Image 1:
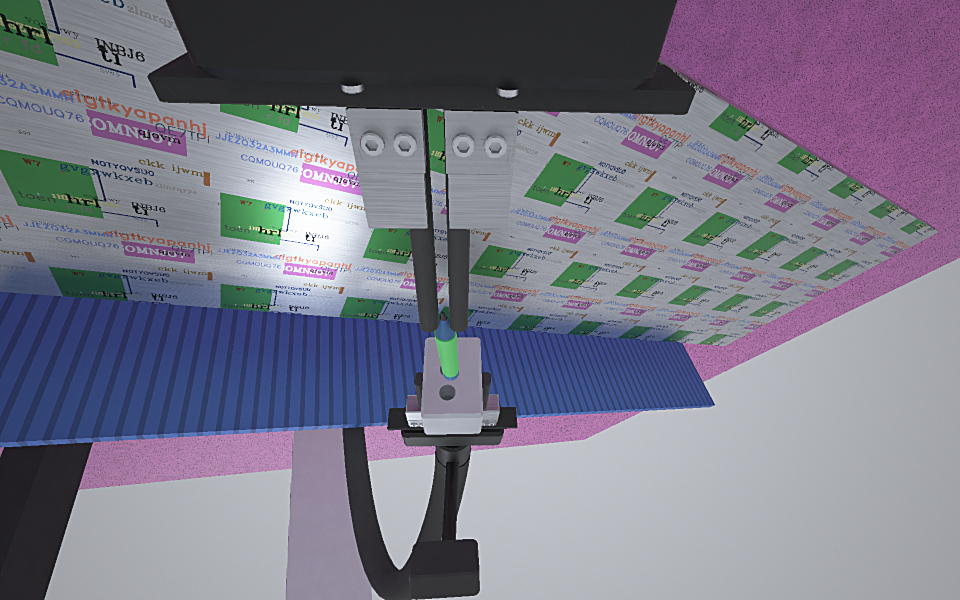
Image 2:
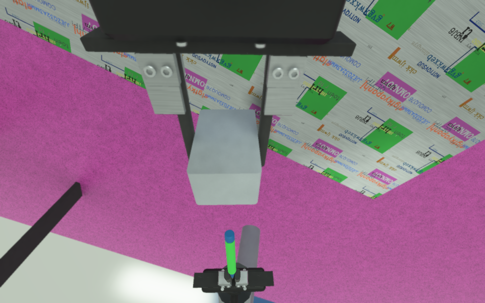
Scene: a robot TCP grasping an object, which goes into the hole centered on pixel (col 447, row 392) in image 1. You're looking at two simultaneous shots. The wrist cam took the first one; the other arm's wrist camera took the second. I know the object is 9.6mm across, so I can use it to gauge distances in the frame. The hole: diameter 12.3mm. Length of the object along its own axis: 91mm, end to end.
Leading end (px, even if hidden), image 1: (451, 373)
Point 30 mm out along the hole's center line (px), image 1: (446, 374)
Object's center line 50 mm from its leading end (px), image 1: (447, 346)
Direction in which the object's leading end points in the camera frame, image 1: [-0.03, 0.42, 0.91]
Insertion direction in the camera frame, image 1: [-0.04, 0.59, 0.81]
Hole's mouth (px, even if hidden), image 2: (232, 185)
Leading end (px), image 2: (229, 233)
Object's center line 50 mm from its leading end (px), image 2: (231, 260)
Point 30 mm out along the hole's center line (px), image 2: (233, 204)
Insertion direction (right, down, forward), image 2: [0.01, -0.70, -0.71]
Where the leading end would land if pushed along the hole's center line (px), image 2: (226, 200)
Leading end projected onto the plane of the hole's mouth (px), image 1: (452, 410)
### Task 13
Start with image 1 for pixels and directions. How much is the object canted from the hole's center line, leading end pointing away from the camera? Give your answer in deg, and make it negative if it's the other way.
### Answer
11
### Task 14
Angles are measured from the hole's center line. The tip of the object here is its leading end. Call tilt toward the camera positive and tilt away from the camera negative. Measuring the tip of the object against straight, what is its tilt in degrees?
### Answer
-11°
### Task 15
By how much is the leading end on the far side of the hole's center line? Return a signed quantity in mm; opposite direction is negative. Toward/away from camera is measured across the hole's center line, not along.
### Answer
-14
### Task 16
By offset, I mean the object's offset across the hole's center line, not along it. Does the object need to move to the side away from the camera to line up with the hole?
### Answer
Yes
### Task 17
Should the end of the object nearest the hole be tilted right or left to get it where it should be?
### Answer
left
